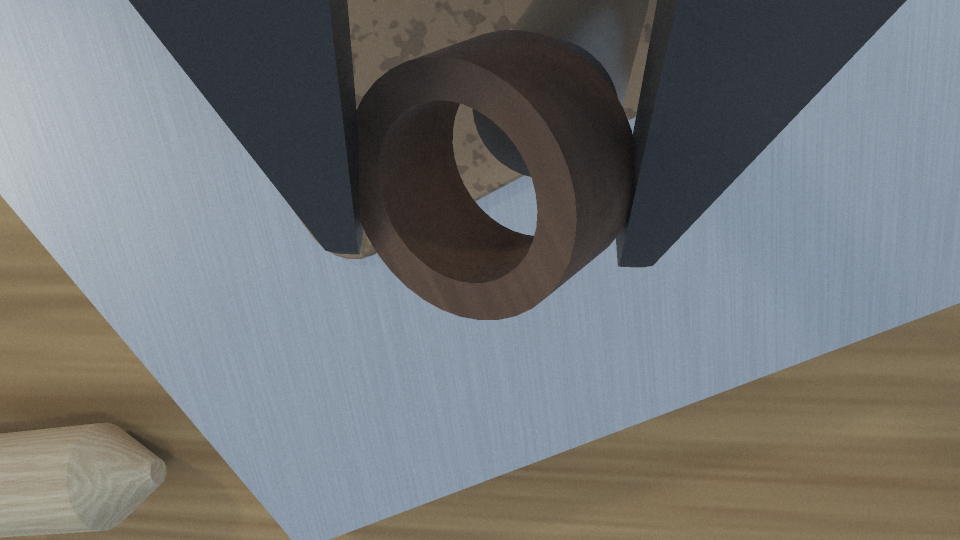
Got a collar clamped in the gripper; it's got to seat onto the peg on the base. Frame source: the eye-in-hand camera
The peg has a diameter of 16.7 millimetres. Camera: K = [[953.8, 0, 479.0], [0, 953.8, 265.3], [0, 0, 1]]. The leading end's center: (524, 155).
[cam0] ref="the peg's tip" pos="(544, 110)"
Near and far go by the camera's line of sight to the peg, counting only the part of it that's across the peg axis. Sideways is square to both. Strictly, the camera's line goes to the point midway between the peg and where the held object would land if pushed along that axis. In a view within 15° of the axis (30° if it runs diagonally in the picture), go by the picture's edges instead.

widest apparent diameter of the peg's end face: 148 px
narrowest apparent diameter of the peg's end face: 140 px
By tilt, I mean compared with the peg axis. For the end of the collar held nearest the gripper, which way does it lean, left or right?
left
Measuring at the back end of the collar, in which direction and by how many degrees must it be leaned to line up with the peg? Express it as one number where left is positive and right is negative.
-20°
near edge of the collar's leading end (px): (569, 46)
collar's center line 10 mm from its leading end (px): (469, 186)
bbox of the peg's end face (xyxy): [472, 37, 618, 178]
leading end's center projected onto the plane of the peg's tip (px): (544, 111)
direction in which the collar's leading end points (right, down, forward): [0.54, -0.38, 0.75]
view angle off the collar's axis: 36°
